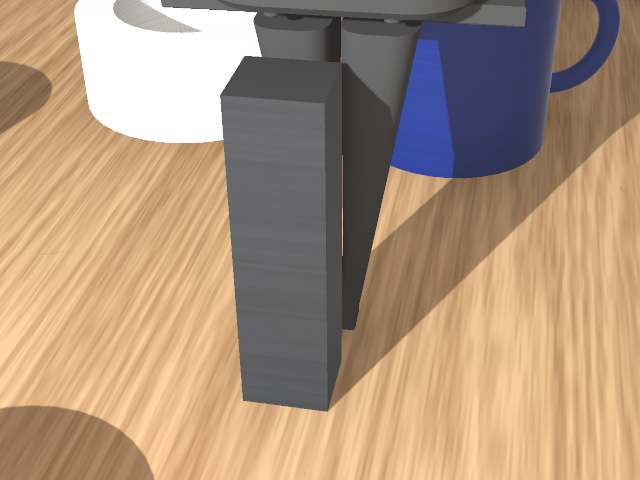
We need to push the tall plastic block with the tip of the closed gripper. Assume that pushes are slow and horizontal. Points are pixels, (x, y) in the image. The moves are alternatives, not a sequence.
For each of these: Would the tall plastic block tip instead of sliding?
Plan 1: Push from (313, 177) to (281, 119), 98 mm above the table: Yes
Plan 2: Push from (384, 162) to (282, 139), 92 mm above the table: Yes
